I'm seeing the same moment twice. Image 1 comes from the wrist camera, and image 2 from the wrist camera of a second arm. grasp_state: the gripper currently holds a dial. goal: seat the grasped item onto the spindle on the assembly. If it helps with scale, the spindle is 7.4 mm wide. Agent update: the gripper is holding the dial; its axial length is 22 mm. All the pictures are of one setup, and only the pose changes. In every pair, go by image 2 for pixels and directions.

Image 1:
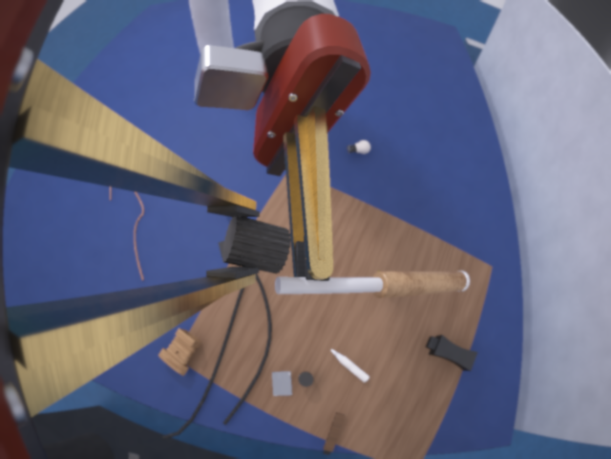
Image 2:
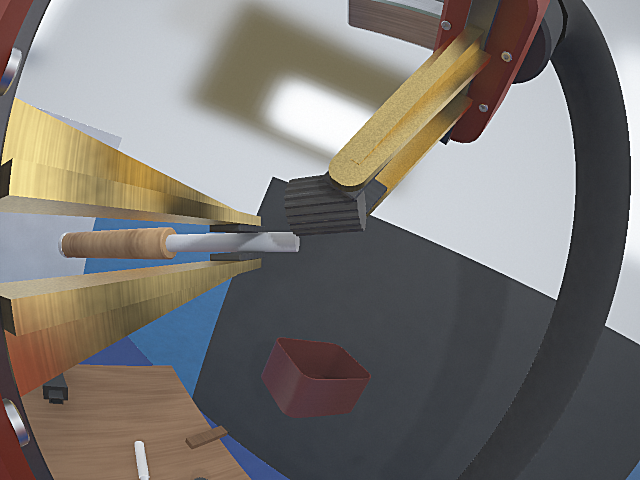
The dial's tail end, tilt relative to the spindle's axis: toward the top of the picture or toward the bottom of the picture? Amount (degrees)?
4° up

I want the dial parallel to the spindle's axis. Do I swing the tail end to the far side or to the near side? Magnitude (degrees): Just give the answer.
8° to the far side

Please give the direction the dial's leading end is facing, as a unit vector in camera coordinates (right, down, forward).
[-0.96, 0.06, 0.29]

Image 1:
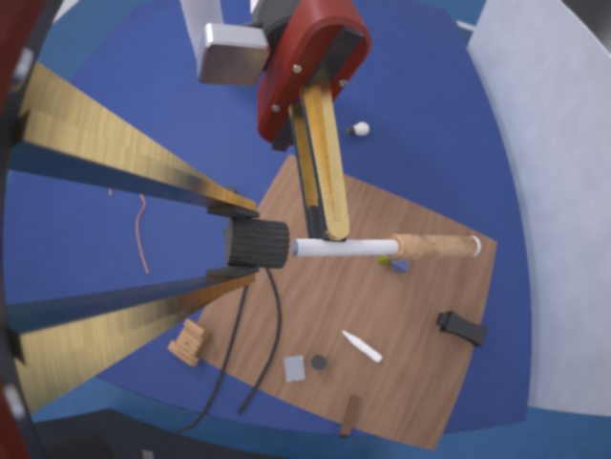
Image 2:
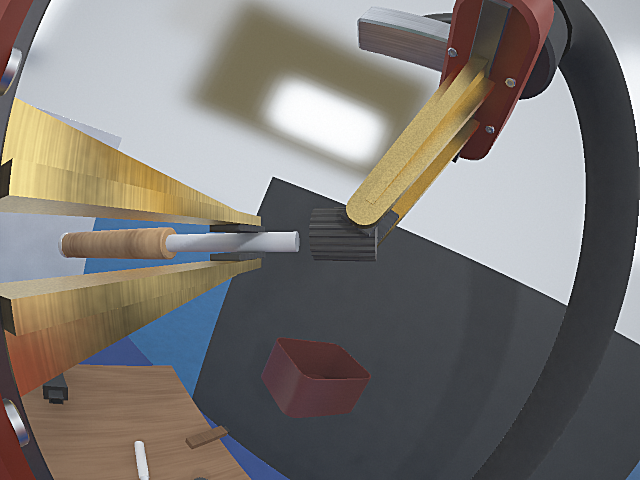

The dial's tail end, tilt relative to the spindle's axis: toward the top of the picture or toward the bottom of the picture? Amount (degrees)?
1° down

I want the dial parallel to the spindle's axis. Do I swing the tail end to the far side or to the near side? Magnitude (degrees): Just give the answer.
5° to the far side

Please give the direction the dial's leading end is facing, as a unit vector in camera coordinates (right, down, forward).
[-0.97, -0.01, 0.22]
